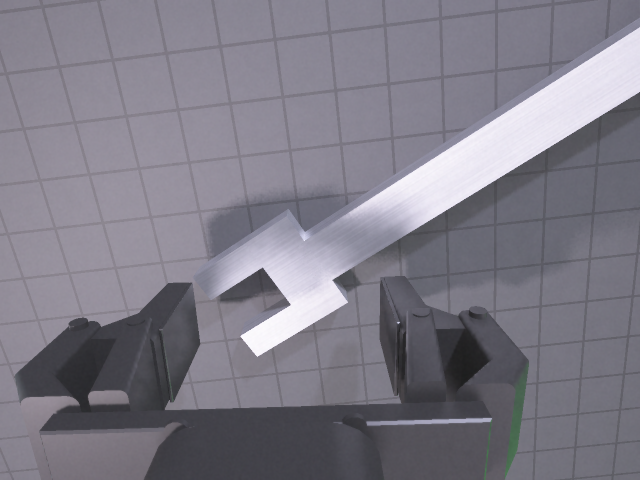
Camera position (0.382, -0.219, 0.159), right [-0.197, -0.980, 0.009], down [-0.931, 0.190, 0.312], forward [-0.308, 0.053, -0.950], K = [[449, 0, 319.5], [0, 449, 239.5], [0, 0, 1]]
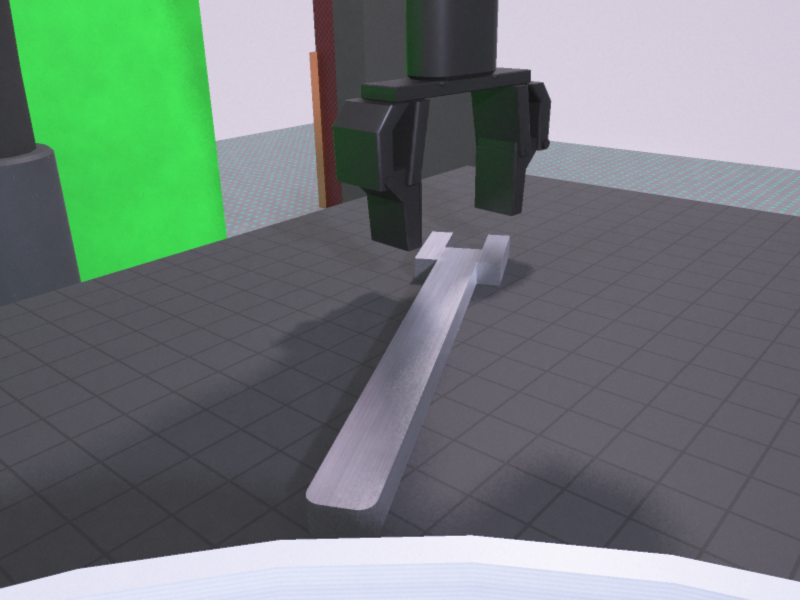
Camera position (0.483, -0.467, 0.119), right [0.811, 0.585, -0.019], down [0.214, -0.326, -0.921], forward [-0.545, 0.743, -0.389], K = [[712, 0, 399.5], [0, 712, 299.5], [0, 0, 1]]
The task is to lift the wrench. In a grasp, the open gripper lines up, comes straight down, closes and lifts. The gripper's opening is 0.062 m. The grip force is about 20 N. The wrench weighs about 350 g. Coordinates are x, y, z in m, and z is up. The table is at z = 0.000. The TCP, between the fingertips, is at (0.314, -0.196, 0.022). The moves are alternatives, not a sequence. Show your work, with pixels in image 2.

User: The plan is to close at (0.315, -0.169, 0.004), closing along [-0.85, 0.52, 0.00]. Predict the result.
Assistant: Open fingertips: (450, 229) and (510, 265)
Their height above the table: 0.004 m
Way in: a finger hits the wrench at (503, 254).
Answer: A finger hits the wrench on the way in.

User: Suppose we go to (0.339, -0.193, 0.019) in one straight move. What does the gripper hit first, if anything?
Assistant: Path of the gripper's tip: (450, 225) to (500, 238)
Height above the table: 0.022 m to 0.019 m
Nothing is in the way.
Answer: Nothing
